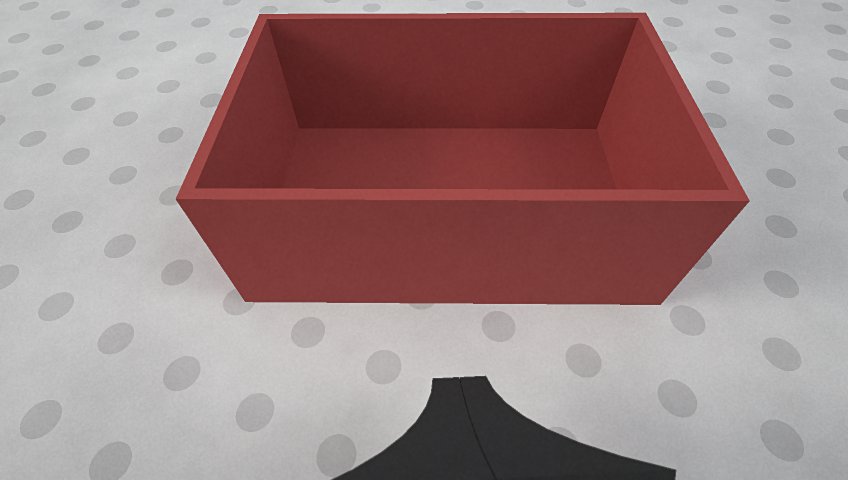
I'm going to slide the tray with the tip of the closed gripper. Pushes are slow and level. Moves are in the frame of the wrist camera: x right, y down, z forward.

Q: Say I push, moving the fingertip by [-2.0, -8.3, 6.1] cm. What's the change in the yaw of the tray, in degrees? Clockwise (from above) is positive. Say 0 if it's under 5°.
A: 20

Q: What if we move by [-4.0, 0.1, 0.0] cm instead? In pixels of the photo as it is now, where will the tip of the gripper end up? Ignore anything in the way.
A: [308, 393]
